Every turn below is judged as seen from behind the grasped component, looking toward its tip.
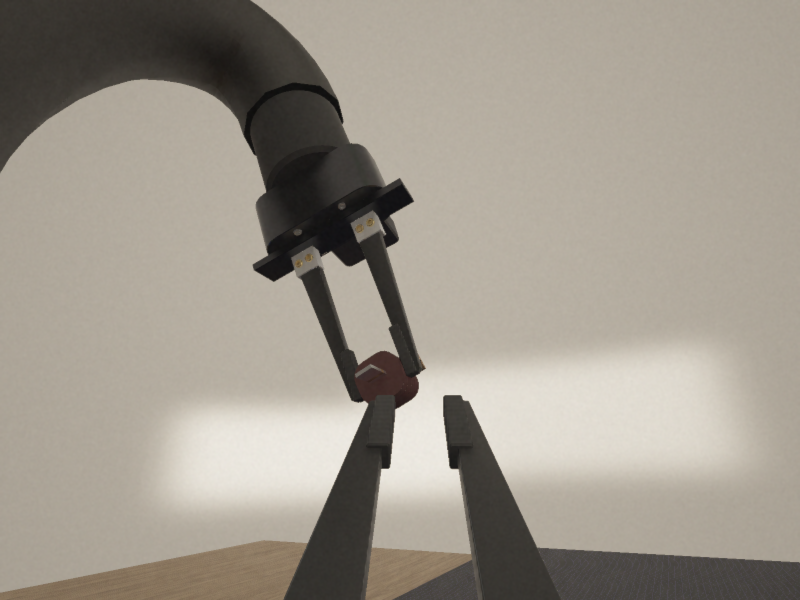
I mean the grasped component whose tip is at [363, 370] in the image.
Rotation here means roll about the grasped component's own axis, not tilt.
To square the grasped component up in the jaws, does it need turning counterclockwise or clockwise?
counterclockwise
